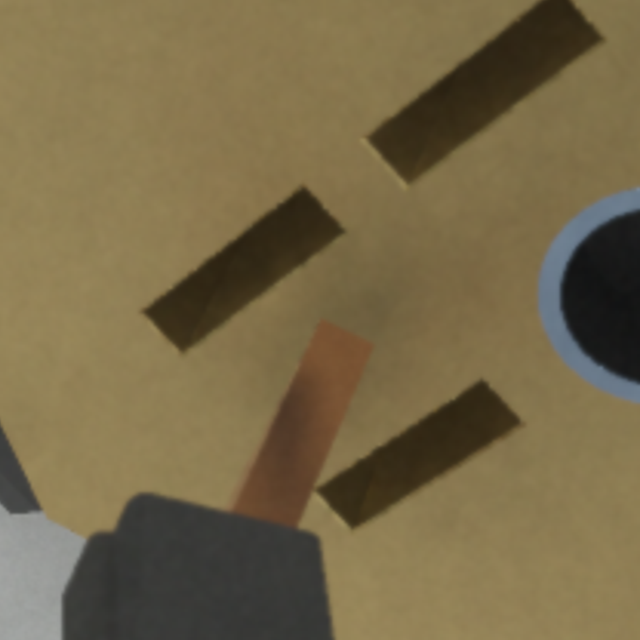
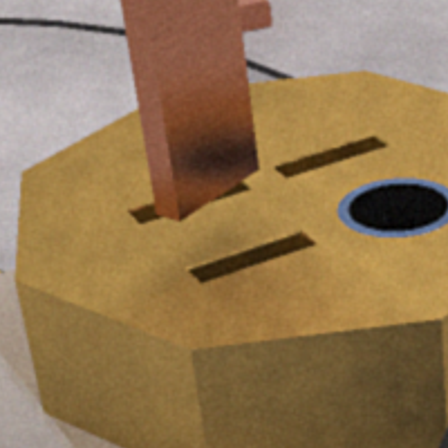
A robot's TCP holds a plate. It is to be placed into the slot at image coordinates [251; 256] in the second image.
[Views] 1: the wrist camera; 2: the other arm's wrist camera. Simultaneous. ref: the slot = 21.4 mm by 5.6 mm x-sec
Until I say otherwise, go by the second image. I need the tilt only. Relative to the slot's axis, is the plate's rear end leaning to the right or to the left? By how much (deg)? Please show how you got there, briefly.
Tip at [209, 192]
30 mm back along its center line: [184, 25]
If it were straight, that would be at [186, 24]
The difference has a component of 1.8 px to the left
At about 6.29 px/mm, that's 1.8 / 6.29 = 0.3 mm
Its rear end leans asin(0.3 / 30) = 1° that way, so its tip points to the right
Final answer: Left, 1°
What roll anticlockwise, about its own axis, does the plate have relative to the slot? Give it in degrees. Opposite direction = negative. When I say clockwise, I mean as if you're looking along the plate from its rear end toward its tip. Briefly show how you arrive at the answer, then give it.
Across its tip, its midline runs from [197, 188] to [220, 196]
Matched to the slot, that would run from [202, 186] to [215, 198]
So it's rolled about 24° anticlockwise
Final answer: 24
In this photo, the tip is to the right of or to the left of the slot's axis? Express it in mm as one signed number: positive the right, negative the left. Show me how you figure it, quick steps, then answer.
Tip at [209, 192], slot at [251, 256]
Gap along the axis ≈ 7.2 mm
Pushed straight in, it lands at [214, 229]
Its miss has a component of 34.0 px to the left
Scale that way ≈ 5.88 px/mm
Offset = 34.0 / 5.88 = 5.8 mm
Final answer: -5.8
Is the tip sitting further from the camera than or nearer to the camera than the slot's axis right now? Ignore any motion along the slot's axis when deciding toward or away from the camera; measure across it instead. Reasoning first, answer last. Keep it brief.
The second image: tip at [209, 192], slot at [251, 256]
The first image: tip at [302, 417], slot at [414, 459]
Let g be the gap along the axis, d the offset away from the second image's camera, and s the offset to the right in the second image
s ≈ -5.8 mm
In the second image it looks 11.5 mm out along the axis: 0.87 g + 0.49 d + 0.01 s = 11.5
In the first image it looks -0.3 mm out along the axis: 0.57 g - 0.67 d - 0.47 s = -0.3
Solving: g = 7.3 mm, d = 10.7 mm
Final answer: Further
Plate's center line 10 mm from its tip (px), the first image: [275, 477]
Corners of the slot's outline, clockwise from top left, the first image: [313, 492], [482, 381], [522, 424], [352, 532]
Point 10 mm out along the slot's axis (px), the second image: [245, 203]
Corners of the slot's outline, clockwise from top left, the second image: [187, 268], [299, 230], [315, 244], [201, 282]
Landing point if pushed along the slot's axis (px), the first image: [320, 376]
